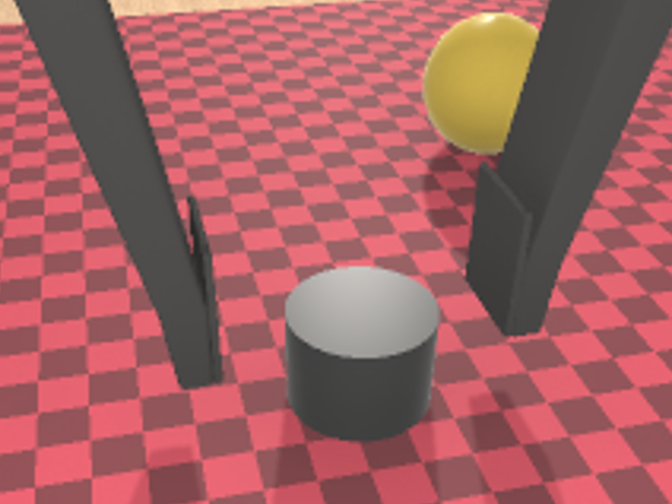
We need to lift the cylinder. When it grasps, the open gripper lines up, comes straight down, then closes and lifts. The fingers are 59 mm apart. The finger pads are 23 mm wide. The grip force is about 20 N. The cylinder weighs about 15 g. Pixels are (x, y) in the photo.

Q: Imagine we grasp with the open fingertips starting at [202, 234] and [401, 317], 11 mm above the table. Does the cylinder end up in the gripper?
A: No
